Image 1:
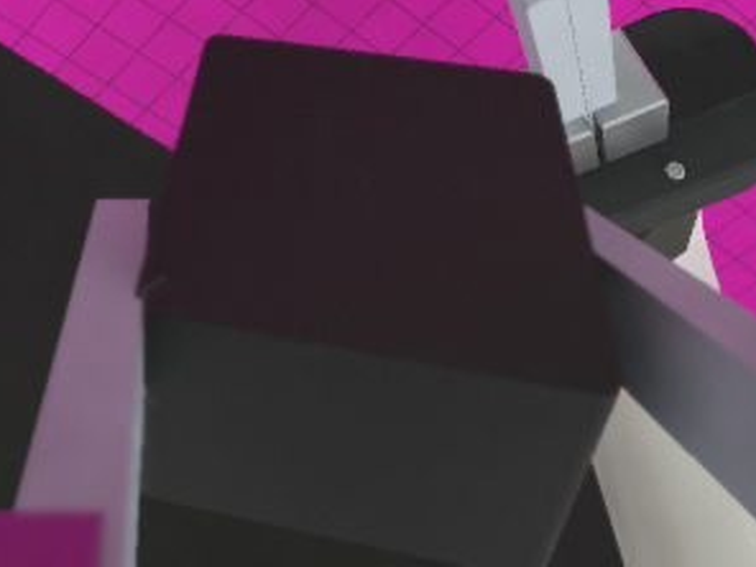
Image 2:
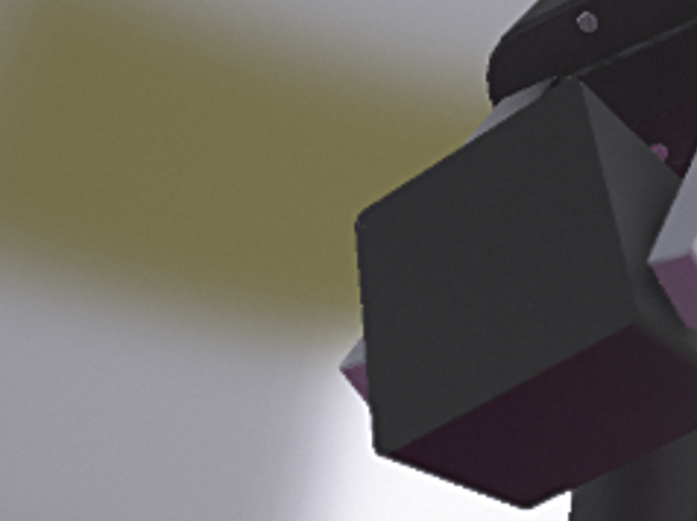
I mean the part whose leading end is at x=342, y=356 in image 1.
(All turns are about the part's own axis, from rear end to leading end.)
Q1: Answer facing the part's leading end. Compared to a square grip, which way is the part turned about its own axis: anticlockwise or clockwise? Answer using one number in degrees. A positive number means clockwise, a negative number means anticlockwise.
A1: -12
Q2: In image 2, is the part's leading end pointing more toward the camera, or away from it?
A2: Toward
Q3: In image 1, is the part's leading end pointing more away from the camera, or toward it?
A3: Away
